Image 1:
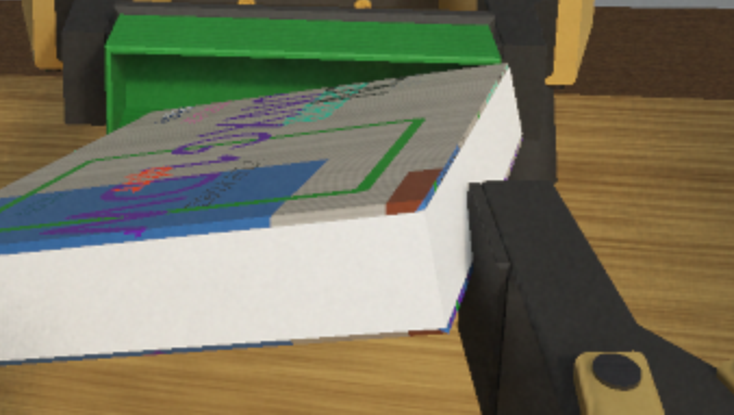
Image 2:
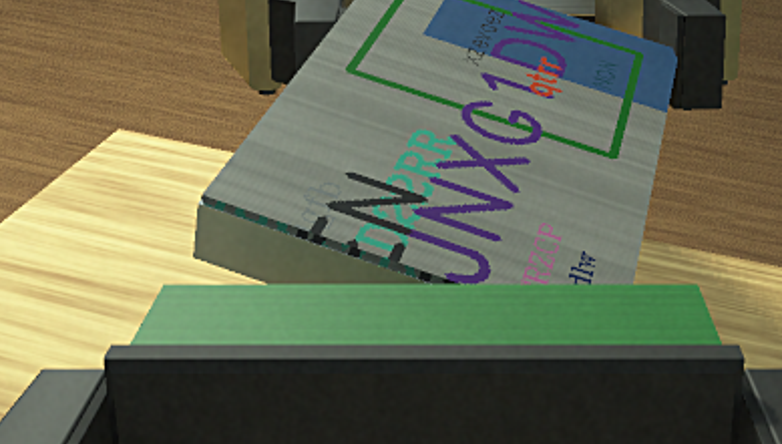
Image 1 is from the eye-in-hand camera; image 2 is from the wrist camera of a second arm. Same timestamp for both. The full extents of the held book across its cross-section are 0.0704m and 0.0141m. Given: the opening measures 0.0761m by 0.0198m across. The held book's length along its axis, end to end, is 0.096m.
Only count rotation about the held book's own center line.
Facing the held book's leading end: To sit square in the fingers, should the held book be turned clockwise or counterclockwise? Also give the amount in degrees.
11° counterclockwise
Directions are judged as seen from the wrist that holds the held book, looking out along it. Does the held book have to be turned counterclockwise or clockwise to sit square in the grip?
Clockwise
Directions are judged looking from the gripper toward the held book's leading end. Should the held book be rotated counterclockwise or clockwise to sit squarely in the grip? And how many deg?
11° clockwise
